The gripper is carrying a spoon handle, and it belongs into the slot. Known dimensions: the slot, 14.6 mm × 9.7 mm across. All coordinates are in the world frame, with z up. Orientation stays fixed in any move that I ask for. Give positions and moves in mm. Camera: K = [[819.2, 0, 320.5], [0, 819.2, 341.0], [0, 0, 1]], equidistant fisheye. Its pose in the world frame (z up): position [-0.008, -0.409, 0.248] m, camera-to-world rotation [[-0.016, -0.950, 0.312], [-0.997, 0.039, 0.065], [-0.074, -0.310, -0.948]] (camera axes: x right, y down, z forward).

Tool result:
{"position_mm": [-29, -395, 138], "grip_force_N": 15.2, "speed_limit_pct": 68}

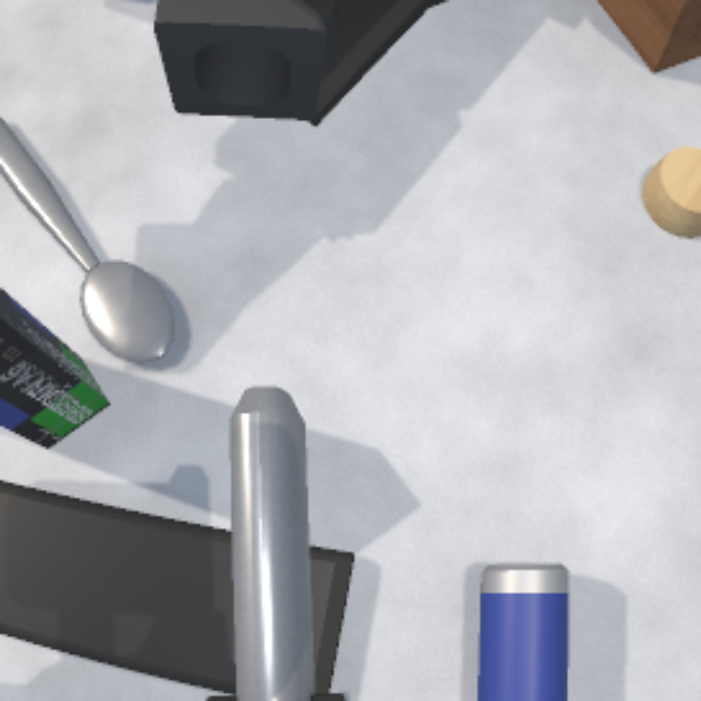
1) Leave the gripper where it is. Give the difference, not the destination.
[0, 0, 0]
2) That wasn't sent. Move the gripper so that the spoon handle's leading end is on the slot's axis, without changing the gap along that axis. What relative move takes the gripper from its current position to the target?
[-6, 0, 34]
